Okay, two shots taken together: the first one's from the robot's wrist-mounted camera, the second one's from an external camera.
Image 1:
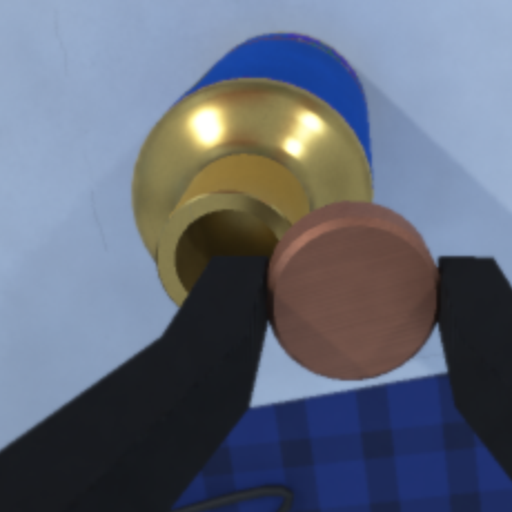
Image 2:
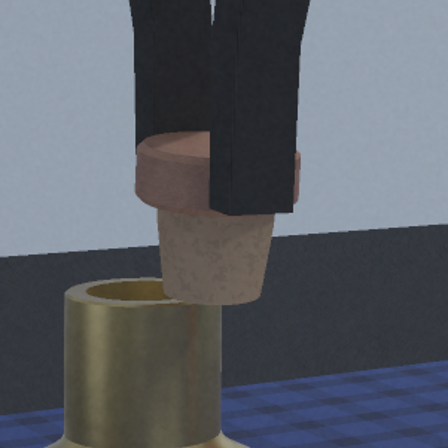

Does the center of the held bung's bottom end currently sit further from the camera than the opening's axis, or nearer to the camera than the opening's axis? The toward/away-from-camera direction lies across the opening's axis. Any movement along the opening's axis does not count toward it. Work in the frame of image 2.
nearer

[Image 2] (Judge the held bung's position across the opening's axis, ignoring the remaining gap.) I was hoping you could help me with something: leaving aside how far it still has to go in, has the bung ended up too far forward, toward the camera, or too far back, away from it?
forward

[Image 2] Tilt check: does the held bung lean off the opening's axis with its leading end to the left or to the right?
left

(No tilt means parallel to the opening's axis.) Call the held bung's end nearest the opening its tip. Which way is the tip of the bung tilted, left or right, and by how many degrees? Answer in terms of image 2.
Left, 2 degrees

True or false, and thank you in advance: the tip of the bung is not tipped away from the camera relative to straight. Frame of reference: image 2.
False

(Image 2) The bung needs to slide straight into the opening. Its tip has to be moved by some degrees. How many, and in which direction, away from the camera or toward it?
4 degrees, toward the camera.

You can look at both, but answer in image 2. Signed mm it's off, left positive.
-10.7 mm
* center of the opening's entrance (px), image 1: (229, 261)
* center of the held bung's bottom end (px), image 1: (343, 243)
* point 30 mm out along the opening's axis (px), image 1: (196, 347)
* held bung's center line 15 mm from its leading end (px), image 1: (350, 279)
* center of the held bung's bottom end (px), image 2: (212, 292)
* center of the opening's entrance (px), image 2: (144, 290)
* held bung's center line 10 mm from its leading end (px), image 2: (215, 230)
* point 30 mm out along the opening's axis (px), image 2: (145, 107)
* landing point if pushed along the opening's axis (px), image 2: (212, 309)
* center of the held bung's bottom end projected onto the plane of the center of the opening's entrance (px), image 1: (344, 237)
